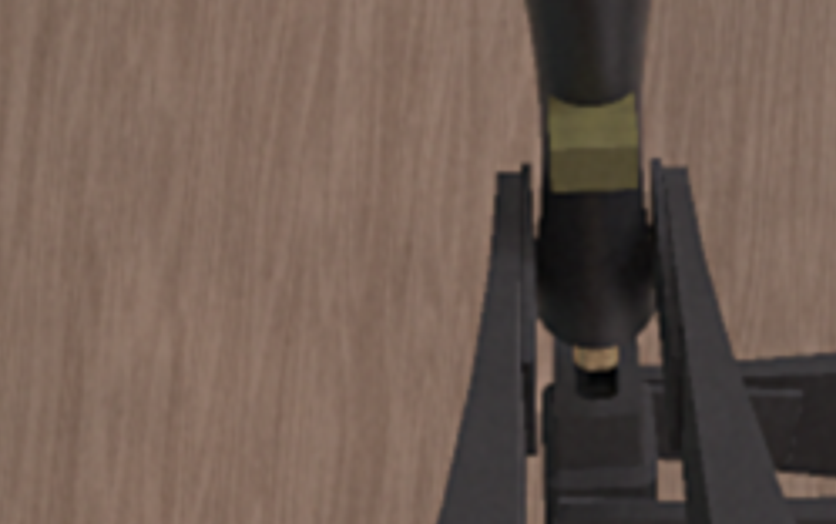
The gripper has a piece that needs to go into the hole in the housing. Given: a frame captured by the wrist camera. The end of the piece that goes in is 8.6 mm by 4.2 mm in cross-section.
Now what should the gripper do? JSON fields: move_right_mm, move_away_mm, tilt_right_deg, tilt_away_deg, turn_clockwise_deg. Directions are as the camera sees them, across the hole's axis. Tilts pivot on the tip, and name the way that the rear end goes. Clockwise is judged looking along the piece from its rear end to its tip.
{"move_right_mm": 0.0, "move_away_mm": 3.7, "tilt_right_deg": 0, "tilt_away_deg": 0, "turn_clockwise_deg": 0}
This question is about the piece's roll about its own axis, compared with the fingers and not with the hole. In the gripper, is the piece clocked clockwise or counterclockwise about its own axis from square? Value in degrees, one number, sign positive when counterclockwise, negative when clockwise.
0
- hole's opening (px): (596, 370)
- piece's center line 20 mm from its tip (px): (591, 171)
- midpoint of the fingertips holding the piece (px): (592, 206)
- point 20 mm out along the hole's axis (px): (593, 212)
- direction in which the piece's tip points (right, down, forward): [0.02, 0.78, 0.63]
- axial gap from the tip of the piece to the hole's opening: 7.2 mm
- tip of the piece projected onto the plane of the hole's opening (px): (596, 395)
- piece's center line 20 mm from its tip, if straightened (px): (592, 171)
